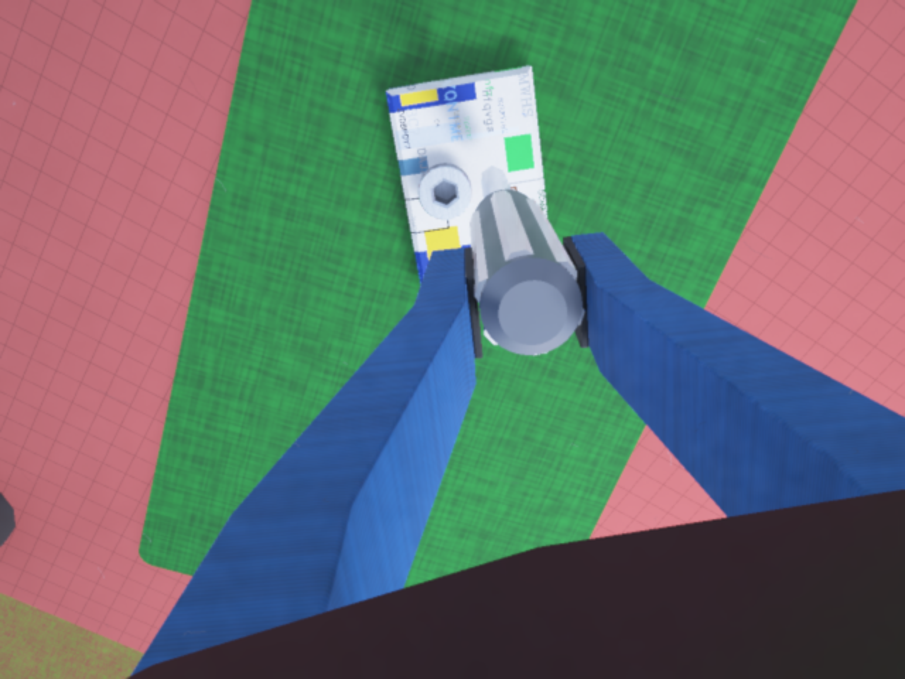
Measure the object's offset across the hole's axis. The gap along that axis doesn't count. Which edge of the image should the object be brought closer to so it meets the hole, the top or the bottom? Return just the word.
bottom

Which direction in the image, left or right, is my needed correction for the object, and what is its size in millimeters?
Left, 17.4 mm

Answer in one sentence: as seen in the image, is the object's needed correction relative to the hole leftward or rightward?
Its needed correction is leftward.

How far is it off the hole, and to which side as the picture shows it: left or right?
17.4 mm to the right
